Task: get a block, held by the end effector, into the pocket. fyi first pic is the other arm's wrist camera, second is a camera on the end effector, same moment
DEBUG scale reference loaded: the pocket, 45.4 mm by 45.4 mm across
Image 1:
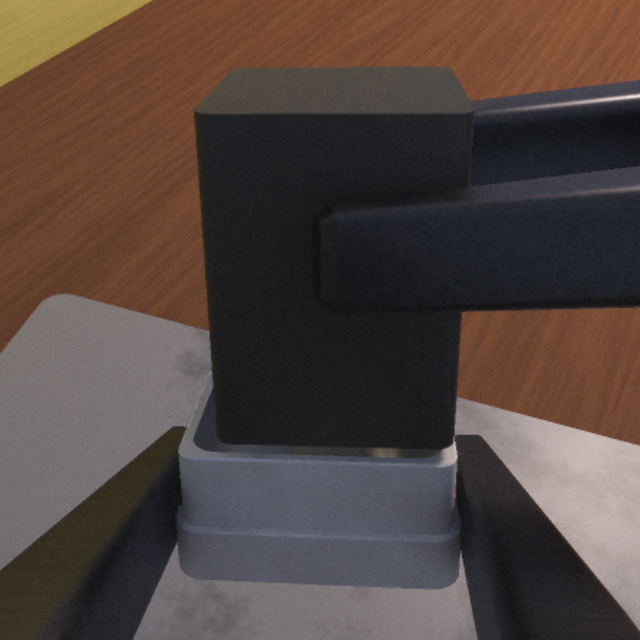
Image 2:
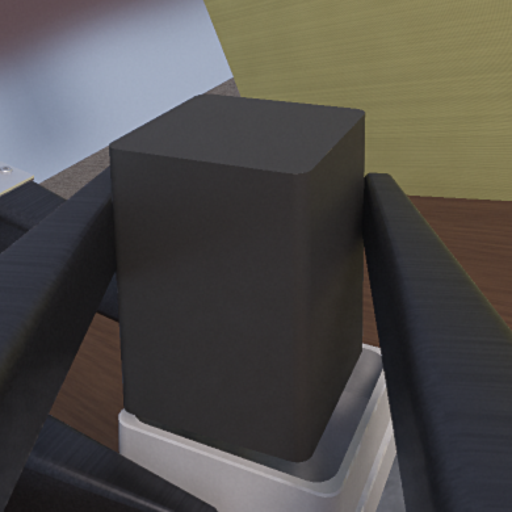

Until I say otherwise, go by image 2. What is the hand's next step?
Swing the block's tail end 2° to the right, pivoting on its leading end. Move the block 3.7 mm to the right and 1.7 mm further from the camera. Then guide it straight in.

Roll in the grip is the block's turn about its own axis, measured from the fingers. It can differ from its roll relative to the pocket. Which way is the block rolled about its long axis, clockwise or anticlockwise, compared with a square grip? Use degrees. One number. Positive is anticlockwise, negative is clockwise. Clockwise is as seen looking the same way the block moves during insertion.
-19

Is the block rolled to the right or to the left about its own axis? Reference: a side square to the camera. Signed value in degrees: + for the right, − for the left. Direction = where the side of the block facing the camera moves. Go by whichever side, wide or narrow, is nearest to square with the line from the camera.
-24
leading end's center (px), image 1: [337, 384]
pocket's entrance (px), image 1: [323, 392]
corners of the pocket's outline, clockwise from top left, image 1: [230, 341], [430, 345], [446, 459], [187, 451]
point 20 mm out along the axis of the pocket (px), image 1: [322, 300]
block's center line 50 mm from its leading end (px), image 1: [337, 132]
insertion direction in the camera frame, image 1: [0.01, 0.94, 0.35]
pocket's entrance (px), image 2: [265, 383]
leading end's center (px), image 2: [249, 375]
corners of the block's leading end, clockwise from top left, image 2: [207, 309], [365, 344], [307, 466], [117, 410]
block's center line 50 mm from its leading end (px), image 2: [245, 162]
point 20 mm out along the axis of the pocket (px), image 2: [268, 303]
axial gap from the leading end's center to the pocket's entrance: 3.3 mm
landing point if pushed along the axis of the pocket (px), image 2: [249, 388]
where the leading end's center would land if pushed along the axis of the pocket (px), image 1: [337, 399]
